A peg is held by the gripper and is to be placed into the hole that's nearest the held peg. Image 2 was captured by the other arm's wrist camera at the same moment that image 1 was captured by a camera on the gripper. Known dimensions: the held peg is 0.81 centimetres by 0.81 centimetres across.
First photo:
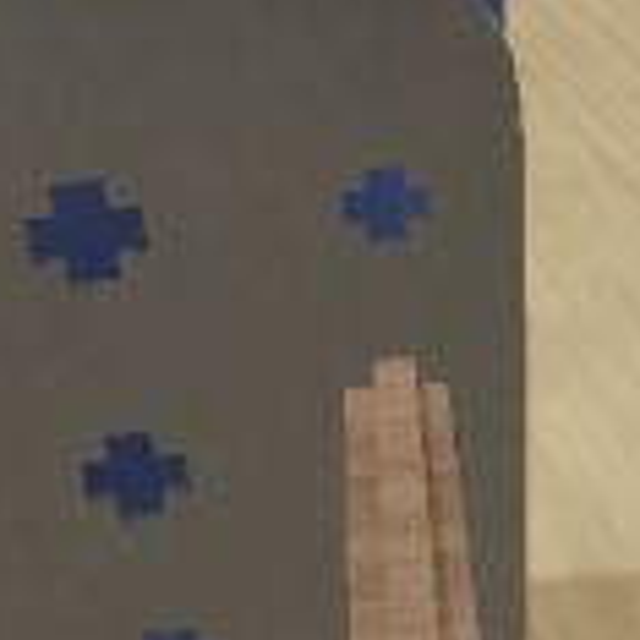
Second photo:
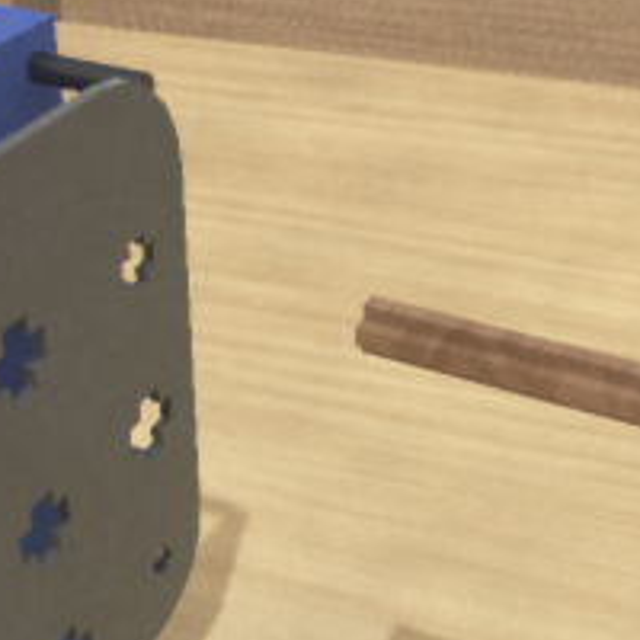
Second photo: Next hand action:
It's lined up and straight, so push it straight in.
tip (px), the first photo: [397, 402]
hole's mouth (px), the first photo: [385, 208]
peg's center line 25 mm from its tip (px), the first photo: [411, 596]
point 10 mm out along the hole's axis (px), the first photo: [388, 247]
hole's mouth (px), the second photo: [138, 264]
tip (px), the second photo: [366, 323]
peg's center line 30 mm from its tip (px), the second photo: [563, 375]
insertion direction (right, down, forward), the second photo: [-0.87, -0.30, 0.39]
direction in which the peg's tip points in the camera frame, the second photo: [-0.87, -0.29, 0.39]
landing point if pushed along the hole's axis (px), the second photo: [138, 263]
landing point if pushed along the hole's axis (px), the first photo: [383, 206]
